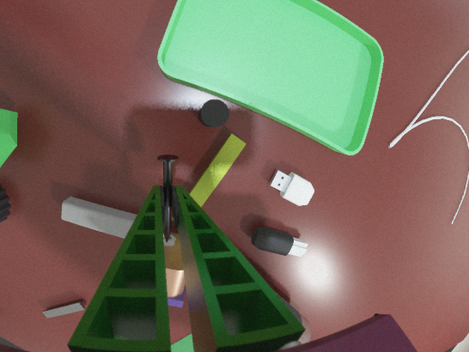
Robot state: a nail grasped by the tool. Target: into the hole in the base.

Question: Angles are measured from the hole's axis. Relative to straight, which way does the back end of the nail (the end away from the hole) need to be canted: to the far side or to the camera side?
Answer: Far side
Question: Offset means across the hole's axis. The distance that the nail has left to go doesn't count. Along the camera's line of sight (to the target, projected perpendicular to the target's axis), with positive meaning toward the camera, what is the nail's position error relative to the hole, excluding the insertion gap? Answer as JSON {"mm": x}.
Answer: {"mm": 8.8}
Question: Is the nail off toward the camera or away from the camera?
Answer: toward the camera
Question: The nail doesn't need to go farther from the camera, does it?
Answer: Yes, it does.
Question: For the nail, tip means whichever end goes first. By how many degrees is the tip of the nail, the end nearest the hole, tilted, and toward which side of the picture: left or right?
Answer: 8.5° to the right
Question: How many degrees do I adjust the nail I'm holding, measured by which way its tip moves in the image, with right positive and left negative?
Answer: -8.5°
